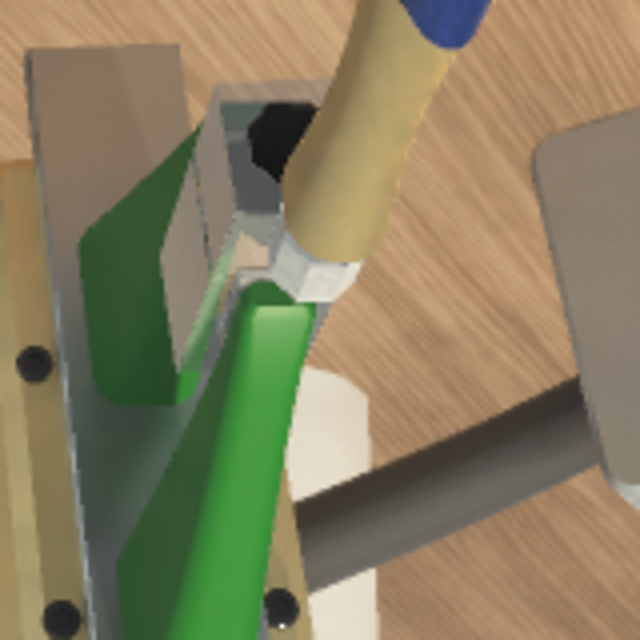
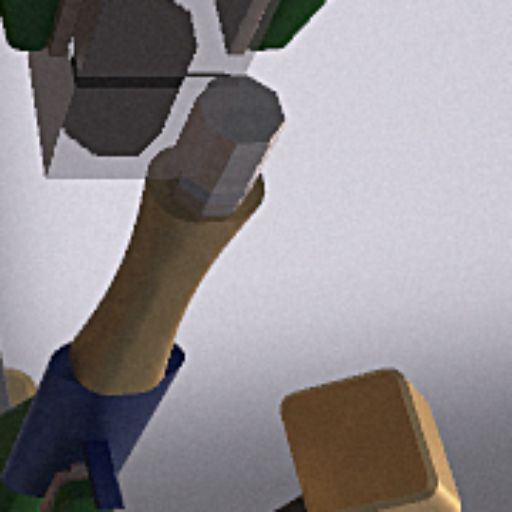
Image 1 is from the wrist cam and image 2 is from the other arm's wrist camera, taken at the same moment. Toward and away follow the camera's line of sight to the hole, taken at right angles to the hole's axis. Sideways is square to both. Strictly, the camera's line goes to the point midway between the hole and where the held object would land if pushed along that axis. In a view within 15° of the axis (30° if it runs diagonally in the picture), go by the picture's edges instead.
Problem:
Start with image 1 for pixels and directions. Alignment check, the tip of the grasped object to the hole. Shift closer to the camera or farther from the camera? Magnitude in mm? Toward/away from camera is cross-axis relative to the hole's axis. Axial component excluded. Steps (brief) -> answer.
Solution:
Image 1: leading end at [310, 263], hole at [297, 143]
Image 2: leading end at [242, 109], hole at [109, 116]
Let g be the gap along the axis, d the offset away from image 1's camera, and s the offset to the right in image 1
s ≈ 5.4 mm
In image 1 it looks -9.9 mm out along the axis: 0.48 g + 0.87 d - 0.02 s = -9.9
In image 2 it looks 11.1 mm across the axis (right is positive): -0.59 d + 0.81 s = 11.1
Solving: g = 0.3 mm, d = -11.4 mm
=> farther, 11.4 mm
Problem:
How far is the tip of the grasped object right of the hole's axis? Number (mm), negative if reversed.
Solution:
5.4
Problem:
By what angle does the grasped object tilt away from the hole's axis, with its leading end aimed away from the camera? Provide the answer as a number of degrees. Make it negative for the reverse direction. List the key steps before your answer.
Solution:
If it were straight, the grasped object would be seen about 27° from end-on
It's seen about 26° from end-on
Its tail end leans 27 - 26 = 1° closer to the camera, so its leading end points farther from the camera
=> 1
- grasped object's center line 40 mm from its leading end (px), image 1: [392, 60]
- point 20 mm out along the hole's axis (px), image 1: [337, 41]
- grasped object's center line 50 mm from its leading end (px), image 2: [129, 334]
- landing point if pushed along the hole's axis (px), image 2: [242, 107]
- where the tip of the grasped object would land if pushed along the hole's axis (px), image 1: [309, 264]
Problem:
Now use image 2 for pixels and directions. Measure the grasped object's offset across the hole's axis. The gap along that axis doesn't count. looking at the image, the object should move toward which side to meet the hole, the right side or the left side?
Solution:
the left side
